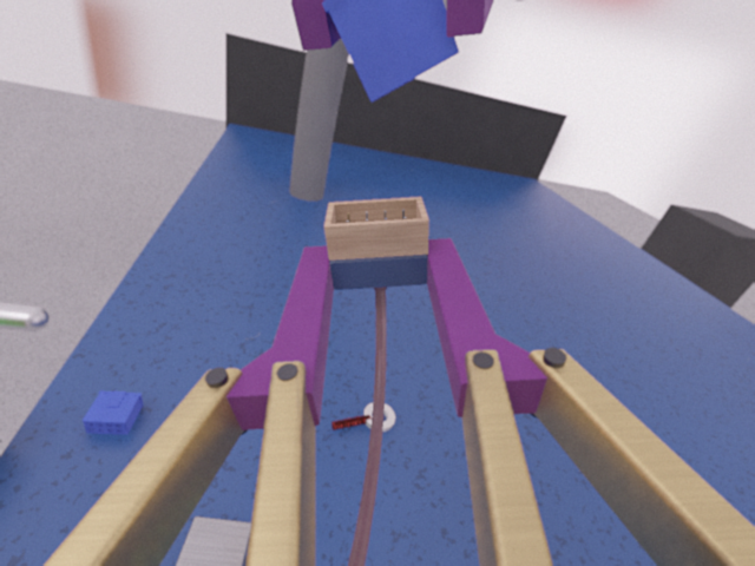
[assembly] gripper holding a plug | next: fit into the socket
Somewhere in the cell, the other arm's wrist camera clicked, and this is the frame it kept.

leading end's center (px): (411, 75)
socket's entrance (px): (375, 211)
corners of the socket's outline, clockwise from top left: (333, 204), (416, 199), (422, 218), (330, 224)
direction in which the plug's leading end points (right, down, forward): [0.45, 0.73, 0.51]
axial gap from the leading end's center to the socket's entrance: 35.7 mm
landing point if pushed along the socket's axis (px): (412, 191)
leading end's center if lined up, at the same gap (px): (368, 85)
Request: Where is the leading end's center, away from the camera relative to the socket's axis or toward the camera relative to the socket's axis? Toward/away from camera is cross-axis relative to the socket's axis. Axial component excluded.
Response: away
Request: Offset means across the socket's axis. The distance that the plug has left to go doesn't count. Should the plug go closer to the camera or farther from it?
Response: Closer
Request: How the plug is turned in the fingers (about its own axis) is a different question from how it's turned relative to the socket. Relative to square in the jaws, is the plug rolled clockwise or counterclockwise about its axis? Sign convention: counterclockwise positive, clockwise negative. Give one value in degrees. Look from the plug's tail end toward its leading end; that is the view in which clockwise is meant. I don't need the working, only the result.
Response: +17.9
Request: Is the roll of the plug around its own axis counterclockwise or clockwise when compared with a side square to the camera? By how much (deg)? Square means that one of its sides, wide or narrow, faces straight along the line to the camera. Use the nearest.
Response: counterclockwise, 3.2°
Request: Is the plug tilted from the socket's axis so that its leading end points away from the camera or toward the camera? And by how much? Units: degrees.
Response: away, 0.9°
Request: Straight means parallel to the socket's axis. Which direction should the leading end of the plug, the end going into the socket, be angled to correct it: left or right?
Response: left
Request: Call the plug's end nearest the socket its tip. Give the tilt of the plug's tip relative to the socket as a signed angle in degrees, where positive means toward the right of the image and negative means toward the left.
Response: +23.7°
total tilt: 23.7°
